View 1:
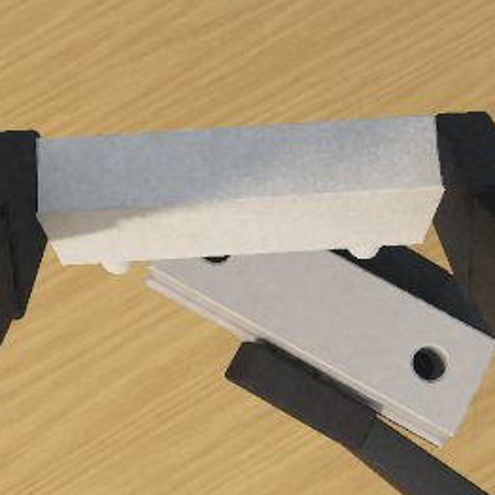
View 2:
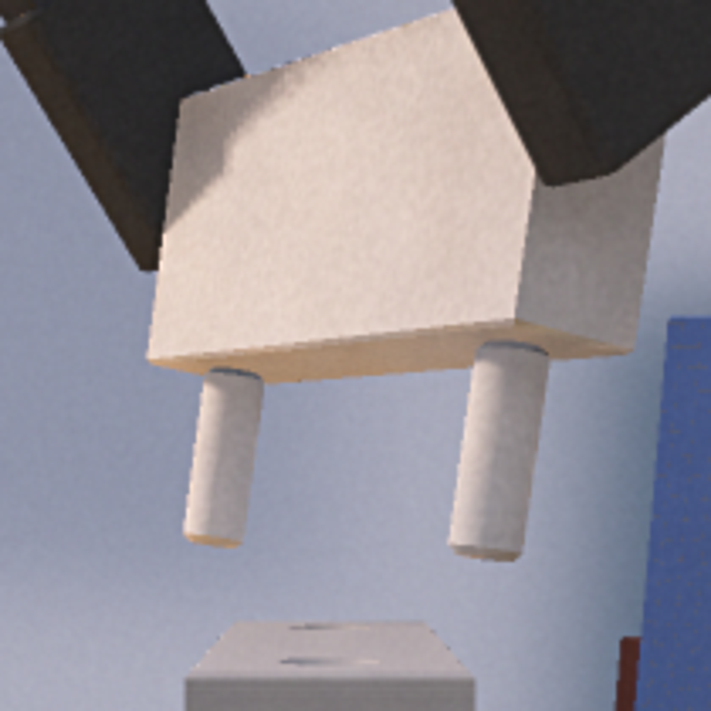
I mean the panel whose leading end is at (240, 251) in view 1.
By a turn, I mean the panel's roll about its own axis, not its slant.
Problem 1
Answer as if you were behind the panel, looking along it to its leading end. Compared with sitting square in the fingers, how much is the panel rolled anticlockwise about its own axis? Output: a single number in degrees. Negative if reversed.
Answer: 1
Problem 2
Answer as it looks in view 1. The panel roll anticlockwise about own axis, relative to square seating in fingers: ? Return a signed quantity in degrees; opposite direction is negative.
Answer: 1
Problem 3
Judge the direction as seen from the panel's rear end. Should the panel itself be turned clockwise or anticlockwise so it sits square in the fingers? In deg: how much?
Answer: 1° clockwise
